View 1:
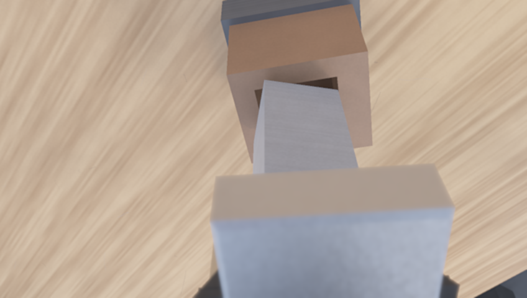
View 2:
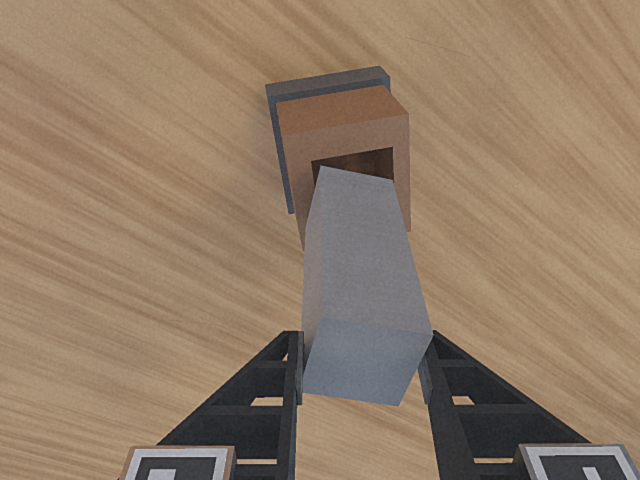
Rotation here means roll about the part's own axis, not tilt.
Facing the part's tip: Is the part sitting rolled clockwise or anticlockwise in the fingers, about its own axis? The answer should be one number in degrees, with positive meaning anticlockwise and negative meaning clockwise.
13
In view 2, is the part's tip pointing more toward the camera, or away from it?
Away
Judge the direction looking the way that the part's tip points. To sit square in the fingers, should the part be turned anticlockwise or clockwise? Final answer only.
Anticlockwise
